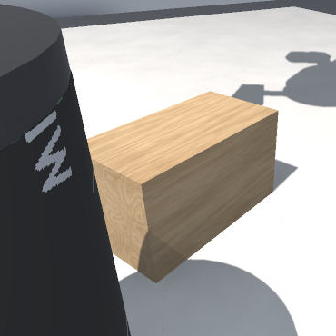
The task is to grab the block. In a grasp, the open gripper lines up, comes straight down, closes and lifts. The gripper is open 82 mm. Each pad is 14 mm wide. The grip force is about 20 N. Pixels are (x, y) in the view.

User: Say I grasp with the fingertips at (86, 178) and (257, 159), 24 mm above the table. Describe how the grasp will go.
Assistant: A finger hits the block on the way in.
